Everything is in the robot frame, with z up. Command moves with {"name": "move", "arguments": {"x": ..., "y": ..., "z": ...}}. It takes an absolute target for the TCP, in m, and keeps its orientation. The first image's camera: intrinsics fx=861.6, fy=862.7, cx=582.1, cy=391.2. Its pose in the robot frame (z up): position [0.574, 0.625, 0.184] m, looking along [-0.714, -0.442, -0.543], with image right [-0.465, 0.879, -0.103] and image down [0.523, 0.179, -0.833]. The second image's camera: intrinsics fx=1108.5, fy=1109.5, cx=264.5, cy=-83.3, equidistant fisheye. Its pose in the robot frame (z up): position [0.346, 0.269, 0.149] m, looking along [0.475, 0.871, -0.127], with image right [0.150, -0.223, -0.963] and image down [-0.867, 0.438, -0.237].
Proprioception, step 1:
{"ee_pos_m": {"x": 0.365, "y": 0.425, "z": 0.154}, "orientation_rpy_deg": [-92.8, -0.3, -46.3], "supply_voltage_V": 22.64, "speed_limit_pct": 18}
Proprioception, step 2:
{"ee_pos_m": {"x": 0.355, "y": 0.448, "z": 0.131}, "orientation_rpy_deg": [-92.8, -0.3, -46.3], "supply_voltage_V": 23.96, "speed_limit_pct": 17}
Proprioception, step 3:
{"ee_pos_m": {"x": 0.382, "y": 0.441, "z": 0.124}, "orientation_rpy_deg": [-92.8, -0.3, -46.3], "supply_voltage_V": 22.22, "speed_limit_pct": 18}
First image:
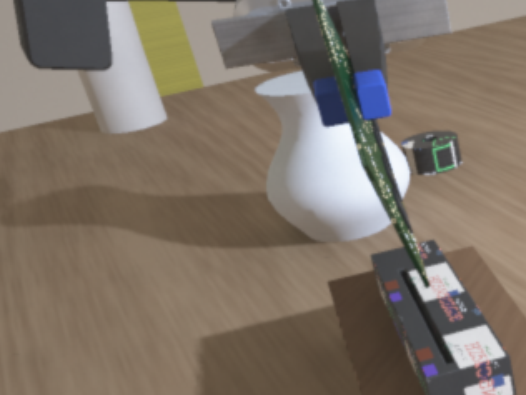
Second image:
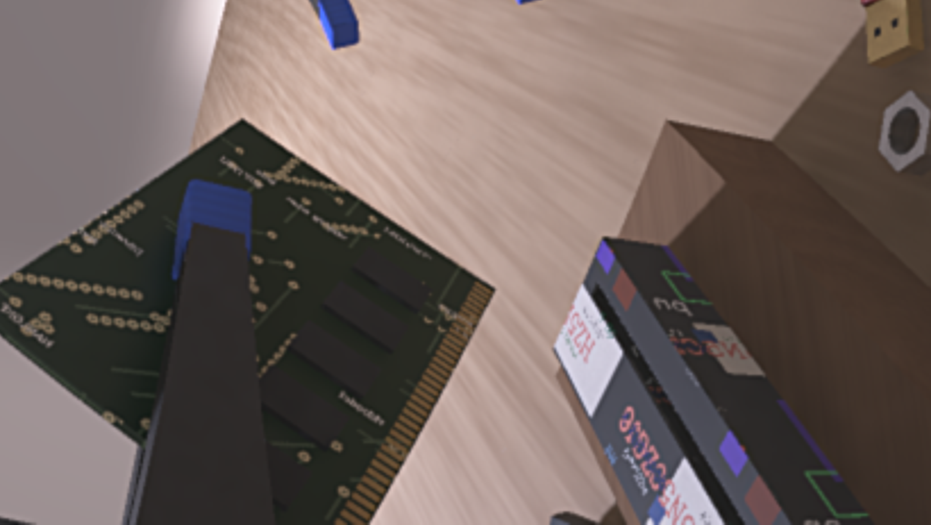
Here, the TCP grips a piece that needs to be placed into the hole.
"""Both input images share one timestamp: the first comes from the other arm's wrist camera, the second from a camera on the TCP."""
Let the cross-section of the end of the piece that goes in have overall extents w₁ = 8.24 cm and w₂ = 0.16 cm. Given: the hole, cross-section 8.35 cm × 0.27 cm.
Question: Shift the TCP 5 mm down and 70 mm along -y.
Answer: {"name": "move", "arguments": {"x": 0.382, "y": 0.371, "z": 0.119}}

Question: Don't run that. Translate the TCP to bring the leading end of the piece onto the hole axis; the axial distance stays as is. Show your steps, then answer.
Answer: Now at {"x": 0.382, "y": 0.441, "z": 0.124}
Move by {"x": 0.002, "y": 0.001, "z": 0.000}
x: 0.382 + 0.002 = 0.384
y: 0.441 + 0.001 = 0.442
z: 0.124 + 0.000 = 0.124
Answer: {"name": "move", "arguments": {"x": 0.384, "y": 0.442, "z": 0.124}}

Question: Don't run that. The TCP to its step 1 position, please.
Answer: {"name": "move", "arguments": {"x": 0.365, "y": 0.425, "z": 0.154}}
